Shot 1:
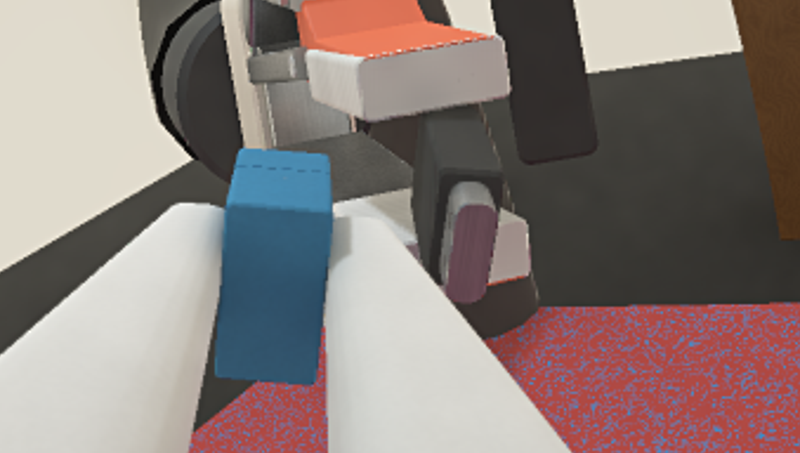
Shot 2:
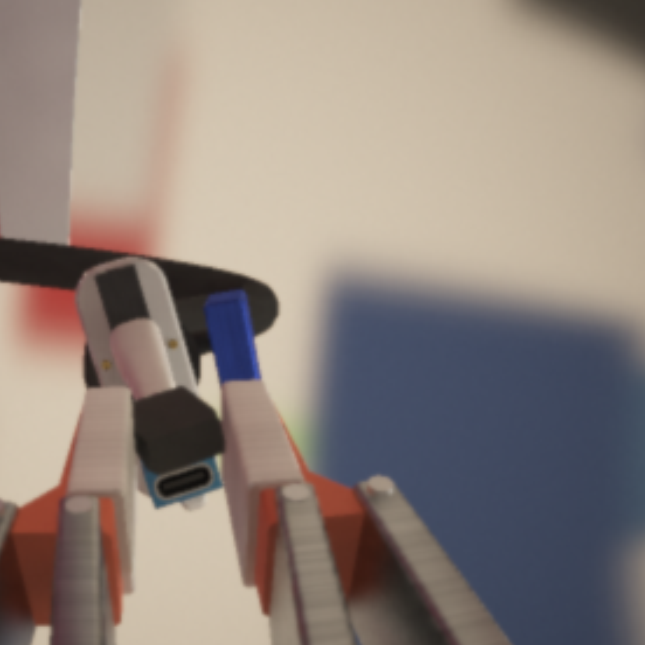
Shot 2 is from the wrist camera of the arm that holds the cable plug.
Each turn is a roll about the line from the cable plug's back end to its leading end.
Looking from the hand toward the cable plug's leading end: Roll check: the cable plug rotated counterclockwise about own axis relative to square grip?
Yes

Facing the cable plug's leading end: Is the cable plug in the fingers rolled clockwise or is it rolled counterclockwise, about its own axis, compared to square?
Clockwise

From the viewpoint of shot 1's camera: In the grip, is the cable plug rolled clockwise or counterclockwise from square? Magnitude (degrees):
13 degrees clockwise
